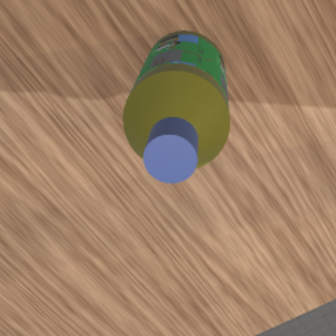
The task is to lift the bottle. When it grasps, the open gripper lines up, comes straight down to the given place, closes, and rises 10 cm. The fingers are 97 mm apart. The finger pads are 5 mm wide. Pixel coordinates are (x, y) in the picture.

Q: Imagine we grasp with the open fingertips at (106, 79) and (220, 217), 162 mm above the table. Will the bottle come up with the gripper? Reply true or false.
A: true
